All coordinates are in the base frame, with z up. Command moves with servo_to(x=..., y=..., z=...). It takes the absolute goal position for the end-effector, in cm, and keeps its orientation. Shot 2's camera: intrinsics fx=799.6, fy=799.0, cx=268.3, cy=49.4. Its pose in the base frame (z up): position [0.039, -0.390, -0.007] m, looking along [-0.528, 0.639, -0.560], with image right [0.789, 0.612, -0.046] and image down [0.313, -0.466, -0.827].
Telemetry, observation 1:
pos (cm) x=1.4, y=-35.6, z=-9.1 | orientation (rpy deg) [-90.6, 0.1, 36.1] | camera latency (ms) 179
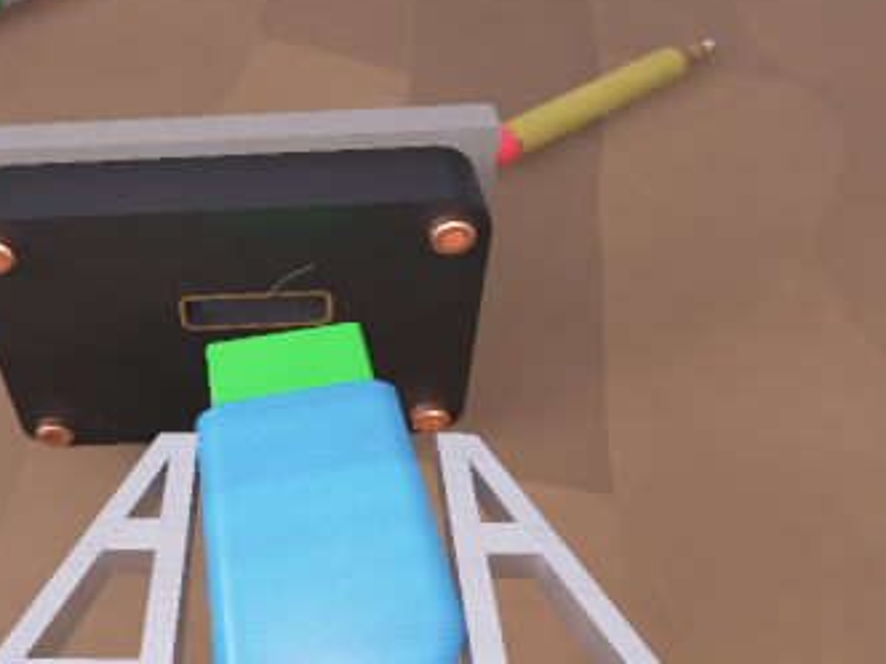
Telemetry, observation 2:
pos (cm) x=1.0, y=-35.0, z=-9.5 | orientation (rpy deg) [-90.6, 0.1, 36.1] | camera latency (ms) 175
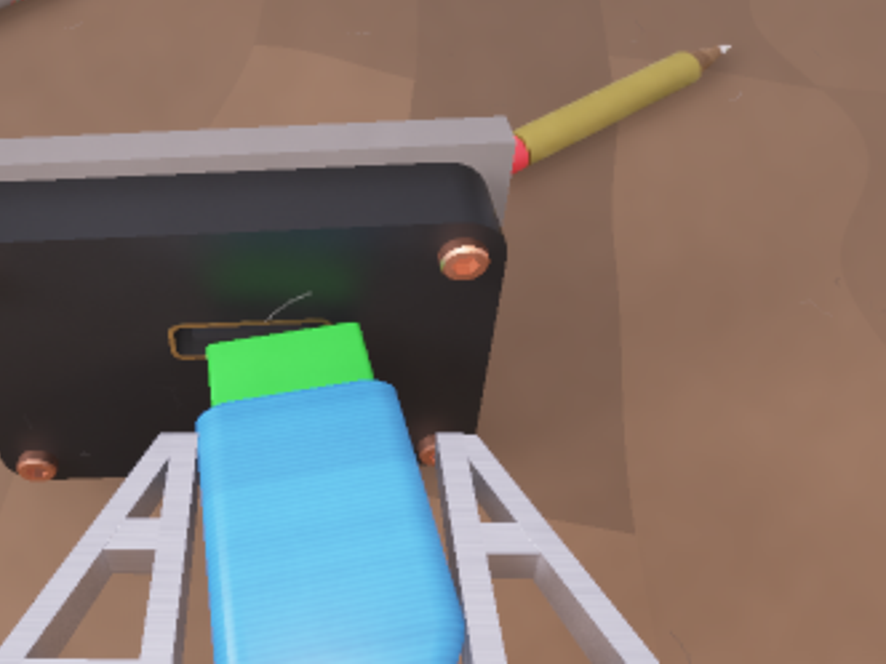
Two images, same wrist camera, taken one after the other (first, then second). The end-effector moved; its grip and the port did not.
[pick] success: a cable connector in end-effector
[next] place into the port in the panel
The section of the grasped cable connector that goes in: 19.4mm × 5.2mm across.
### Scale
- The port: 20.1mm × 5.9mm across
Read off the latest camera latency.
175 ms
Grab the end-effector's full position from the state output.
x=1.0, y=-35.0, z=-9.5
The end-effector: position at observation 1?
x=1.4, y=-35.6, z=-9.1
